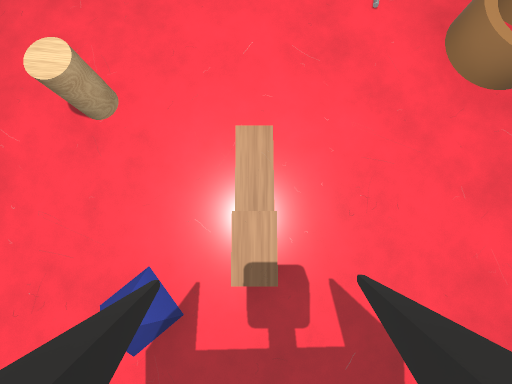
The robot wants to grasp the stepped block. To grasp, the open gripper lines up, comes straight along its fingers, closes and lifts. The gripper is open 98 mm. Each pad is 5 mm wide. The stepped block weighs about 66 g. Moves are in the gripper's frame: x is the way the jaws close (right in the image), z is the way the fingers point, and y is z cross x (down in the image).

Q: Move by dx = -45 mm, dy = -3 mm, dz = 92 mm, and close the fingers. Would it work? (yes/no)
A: no

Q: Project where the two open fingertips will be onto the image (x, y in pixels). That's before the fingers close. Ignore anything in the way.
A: [147, 224] and [262, 221]

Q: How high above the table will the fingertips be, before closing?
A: 24 mm
